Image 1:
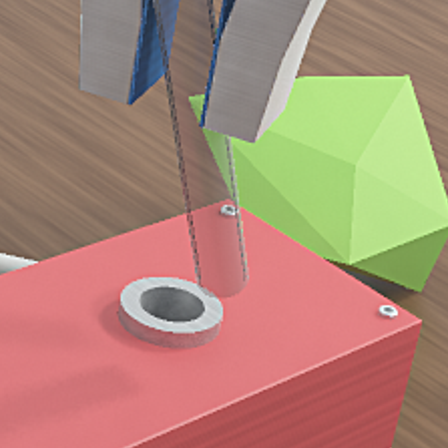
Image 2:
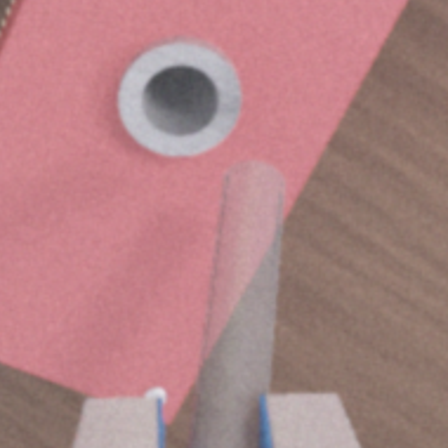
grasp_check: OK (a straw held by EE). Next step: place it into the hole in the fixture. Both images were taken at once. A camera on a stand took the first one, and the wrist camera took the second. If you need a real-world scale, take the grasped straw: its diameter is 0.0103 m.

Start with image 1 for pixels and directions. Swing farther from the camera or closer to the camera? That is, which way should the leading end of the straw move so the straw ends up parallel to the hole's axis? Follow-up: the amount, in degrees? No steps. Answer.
17° closer
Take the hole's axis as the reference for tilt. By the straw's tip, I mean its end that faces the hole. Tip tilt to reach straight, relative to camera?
17° toward the camera.
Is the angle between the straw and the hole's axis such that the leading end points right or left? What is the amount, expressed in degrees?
13° right
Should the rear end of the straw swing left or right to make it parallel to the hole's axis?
right
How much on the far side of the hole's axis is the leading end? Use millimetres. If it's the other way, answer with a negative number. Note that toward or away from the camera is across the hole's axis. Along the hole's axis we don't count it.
-11.2
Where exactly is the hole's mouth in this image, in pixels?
(172, 304)
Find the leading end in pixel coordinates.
(222, 279)
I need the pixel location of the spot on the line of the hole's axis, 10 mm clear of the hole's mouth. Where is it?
(179, 262)
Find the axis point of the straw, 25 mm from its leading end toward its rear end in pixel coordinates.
(209, 187)
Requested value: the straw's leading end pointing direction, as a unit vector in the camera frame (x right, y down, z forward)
[0.07, 0.73, 0.68]
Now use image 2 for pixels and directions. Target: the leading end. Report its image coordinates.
(253, 182)
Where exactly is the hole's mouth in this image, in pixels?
(180, 101)
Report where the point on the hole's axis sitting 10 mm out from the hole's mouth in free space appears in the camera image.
(181, 125)
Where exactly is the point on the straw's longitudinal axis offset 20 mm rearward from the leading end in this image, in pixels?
(243, 278)
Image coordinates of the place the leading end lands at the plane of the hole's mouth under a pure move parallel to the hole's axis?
(247, 143)
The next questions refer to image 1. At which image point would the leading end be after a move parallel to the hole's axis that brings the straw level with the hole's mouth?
(211, 340)
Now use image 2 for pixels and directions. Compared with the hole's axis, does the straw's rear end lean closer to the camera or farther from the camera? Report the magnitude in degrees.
19° farther
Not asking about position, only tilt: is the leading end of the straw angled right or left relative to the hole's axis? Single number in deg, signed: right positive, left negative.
11
